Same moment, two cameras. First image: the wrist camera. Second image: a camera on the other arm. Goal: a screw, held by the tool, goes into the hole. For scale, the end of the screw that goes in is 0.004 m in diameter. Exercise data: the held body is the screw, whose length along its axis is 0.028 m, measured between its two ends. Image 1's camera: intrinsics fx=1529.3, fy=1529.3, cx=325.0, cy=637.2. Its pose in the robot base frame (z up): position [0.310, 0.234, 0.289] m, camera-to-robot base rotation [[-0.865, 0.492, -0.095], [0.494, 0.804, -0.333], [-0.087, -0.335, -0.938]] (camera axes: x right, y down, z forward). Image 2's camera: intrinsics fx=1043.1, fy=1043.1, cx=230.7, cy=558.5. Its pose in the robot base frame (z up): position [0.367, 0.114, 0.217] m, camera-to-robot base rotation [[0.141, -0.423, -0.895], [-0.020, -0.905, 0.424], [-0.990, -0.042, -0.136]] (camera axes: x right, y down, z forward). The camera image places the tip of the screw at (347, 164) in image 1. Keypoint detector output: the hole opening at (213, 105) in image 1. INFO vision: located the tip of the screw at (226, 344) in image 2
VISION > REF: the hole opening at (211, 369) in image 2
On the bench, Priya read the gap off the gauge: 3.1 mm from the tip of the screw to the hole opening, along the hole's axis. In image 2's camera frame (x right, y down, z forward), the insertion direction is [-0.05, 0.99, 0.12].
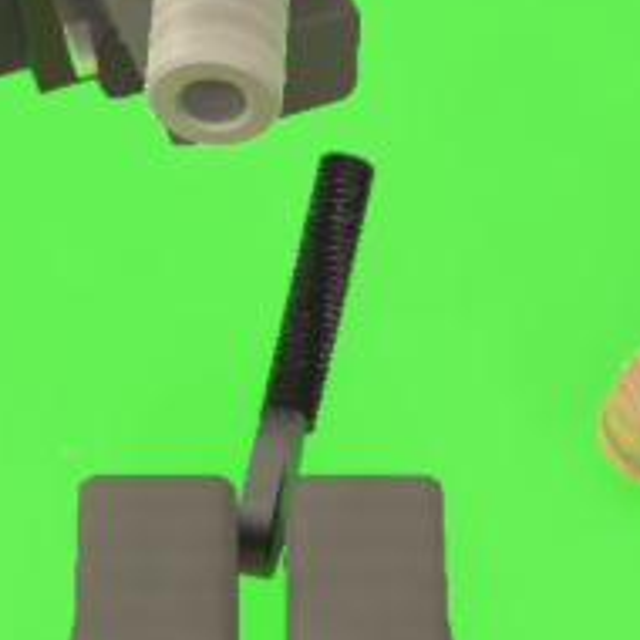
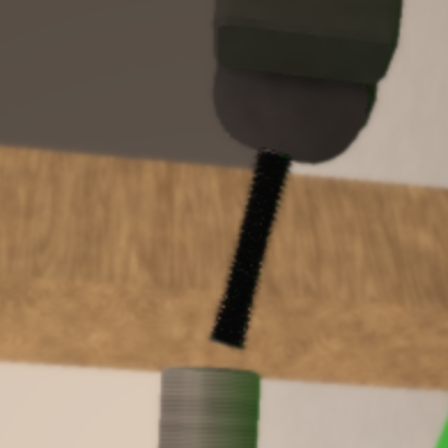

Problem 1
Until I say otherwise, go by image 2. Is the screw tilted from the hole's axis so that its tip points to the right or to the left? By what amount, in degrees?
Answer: Left, 12°

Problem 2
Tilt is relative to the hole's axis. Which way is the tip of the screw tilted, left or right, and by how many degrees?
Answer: Left, 12 degrees

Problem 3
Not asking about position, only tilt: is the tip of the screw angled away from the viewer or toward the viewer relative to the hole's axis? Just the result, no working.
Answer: Away

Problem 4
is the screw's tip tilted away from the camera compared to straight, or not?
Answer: yes

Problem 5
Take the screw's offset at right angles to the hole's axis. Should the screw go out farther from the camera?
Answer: No

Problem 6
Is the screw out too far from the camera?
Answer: Yes

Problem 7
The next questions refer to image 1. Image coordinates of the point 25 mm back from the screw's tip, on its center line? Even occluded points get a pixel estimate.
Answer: (262, 527)

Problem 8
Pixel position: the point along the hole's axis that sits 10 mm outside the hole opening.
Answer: (203, 235)

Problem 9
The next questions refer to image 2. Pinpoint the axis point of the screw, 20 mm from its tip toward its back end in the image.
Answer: (281, 132)

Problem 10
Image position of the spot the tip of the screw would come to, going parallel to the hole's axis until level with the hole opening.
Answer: (224, 376)

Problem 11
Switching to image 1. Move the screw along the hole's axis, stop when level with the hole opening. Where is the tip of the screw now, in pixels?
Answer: (349, 125)
